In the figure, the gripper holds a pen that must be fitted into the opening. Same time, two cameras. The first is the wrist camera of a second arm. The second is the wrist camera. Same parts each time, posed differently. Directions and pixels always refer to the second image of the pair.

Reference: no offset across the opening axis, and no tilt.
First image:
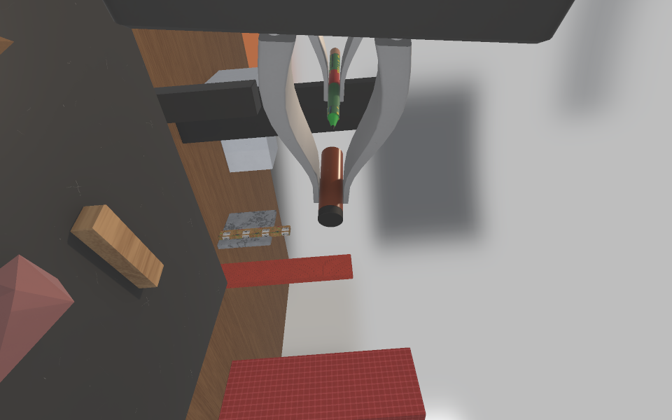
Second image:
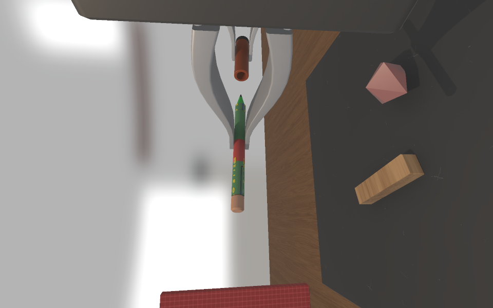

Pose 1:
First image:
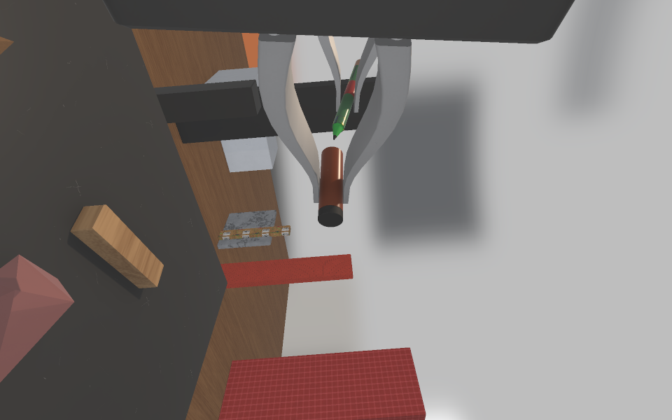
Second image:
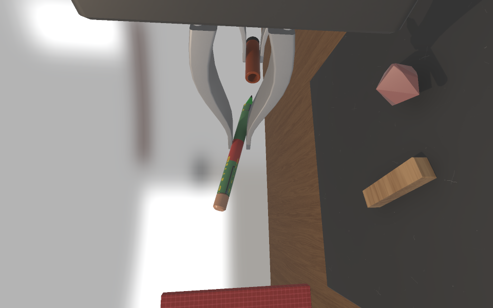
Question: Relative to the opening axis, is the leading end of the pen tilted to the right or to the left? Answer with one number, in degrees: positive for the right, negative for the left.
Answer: +12

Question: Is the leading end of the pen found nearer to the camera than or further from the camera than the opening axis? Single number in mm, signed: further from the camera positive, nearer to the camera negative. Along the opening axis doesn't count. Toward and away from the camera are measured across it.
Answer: +3

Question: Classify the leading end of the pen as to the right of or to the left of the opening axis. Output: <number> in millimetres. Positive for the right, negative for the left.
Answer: -1
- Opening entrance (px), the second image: (252, 77)

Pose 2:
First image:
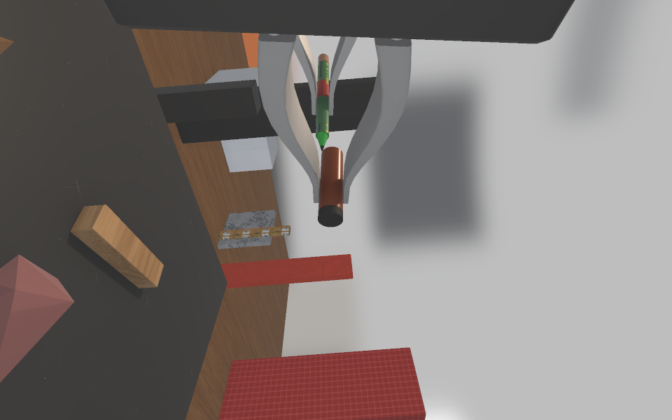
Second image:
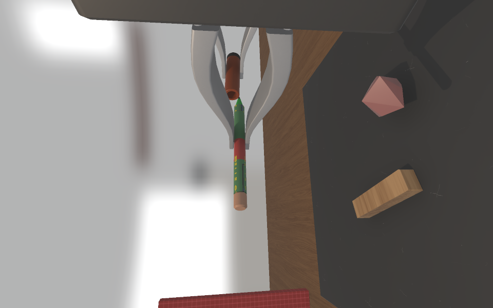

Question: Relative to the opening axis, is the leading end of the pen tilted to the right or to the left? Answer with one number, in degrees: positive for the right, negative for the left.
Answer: -1

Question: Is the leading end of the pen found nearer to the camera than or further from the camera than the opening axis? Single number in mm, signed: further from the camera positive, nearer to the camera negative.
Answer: -1

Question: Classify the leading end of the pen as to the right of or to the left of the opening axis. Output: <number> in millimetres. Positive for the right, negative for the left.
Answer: +6
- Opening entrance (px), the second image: (231, 95)

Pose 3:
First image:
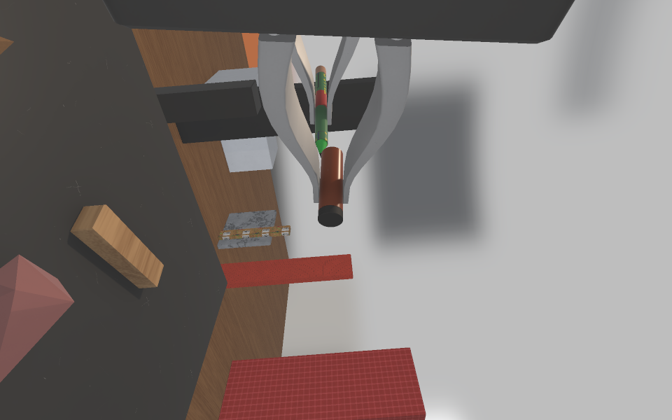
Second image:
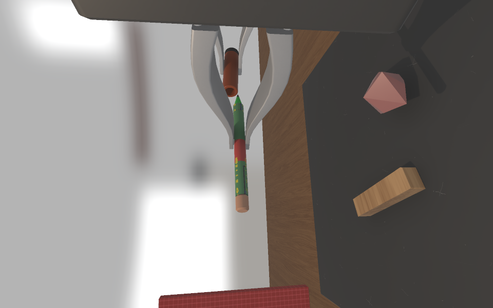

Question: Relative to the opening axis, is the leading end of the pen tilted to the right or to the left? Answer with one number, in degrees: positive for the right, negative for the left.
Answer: -3

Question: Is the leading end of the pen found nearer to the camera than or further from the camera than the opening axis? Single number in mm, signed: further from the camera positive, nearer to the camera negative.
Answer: +3

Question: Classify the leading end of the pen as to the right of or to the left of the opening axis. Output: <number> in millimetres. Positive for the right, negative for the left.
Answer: +7
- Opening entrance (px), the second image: (230, 91)

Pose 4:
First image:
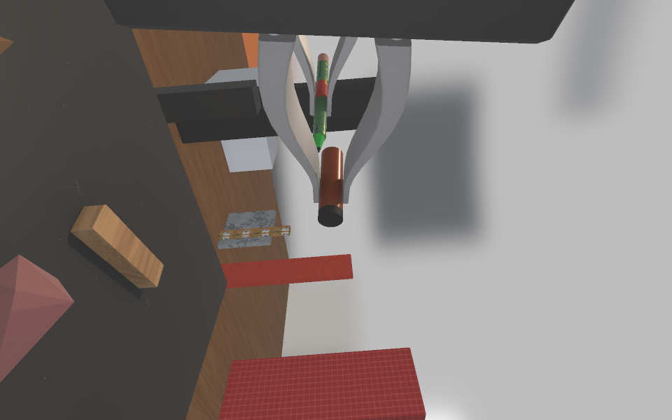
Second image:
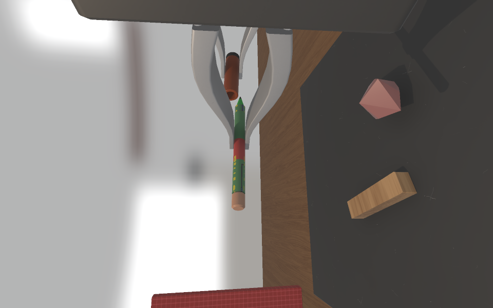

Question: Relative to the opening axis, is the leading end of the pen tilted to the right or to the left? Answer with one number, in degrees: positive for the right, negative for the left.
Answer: 0

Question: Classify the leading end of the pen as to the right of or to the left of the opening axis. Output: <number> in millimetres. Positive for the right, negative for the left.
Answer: +9
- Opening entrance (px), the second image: (230, 95)

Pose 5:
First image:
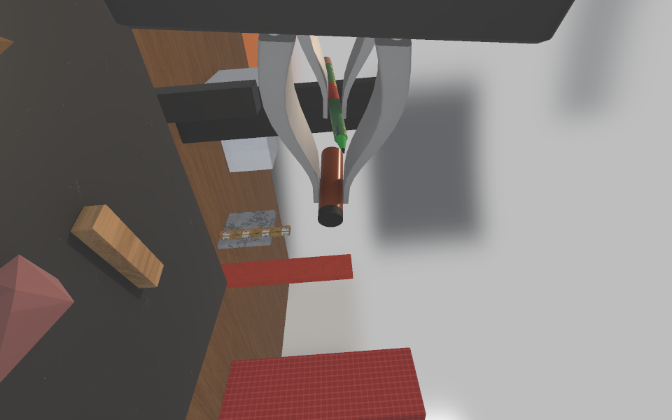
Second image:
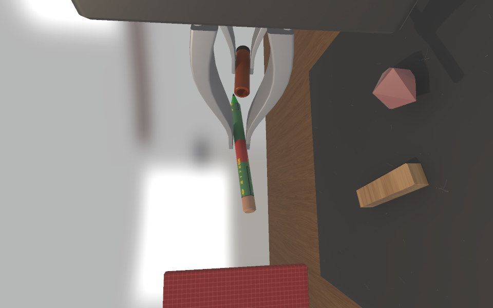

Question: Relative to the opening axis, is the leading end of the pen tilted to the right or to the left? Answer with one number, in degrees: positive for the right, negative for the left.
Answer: -8

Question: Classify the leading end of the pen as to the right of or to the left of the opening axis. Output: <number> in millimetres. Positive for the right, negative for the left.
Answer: -7
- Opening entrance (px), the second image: (241, 92)
